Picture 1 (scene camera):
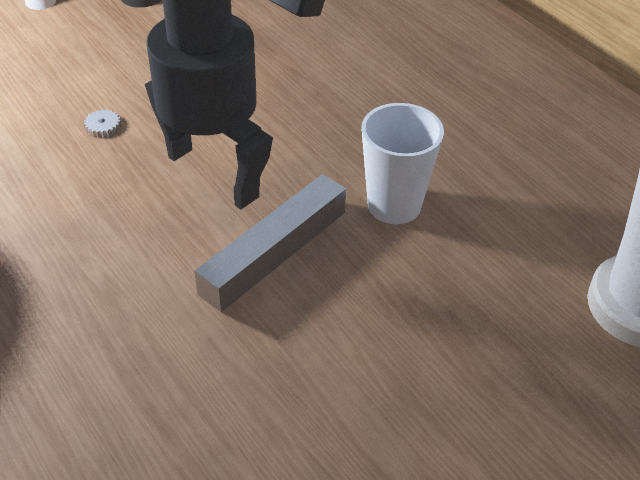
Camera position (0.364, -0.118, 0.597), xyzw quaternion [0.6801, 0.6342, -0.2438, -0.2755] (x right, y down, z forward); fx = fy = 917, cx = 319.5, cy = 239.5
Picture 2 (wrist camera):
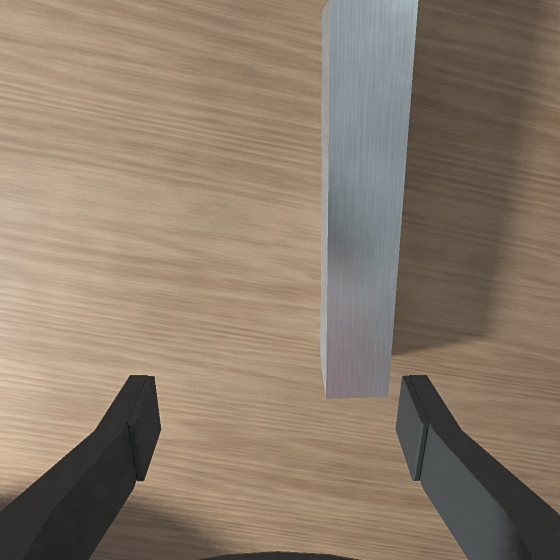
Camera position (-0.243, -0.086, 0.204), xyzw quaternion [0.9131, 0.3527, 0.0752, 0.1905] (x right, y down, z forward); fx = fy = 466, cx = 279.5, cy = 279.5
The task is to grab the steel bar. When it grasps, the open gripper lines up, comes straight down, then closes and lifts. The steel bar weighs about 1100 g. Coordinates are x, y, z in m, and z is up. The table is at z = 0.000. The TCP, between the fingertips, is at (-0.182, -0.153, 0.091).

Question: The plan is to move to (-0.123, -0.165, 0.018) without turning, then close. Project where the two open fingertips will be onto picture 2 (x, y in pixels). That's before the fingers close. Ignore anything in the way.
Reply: (278, 388) and (426, 388)

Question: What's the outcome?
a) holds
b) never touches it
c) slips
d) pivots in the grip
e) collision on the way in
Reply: d

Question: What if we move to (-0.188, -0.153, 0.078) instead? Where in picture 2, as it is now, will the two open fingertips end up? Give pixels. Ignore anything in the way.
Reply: (154, 367) and (377, 367)

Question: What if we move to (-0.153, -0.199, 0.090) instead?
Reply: (150, 526) and (356, 526)

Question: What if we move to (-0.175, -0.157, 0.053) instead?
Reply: (192, 356) and (381, 356)

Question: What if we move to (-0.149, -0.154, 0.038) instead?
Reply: (249, 366) and (418, 366)

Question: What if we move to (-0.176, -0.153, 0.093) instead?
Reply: (174, 419) and (414, 418)

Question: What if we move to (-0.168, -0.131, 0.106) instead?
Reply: (237, 419) and (508, 419)

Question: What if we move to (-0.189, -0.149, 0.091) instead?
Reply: (150, 382) and (395, 382)

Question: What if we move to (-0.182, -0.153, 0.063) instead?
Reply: (177, 351) and (379, 351)
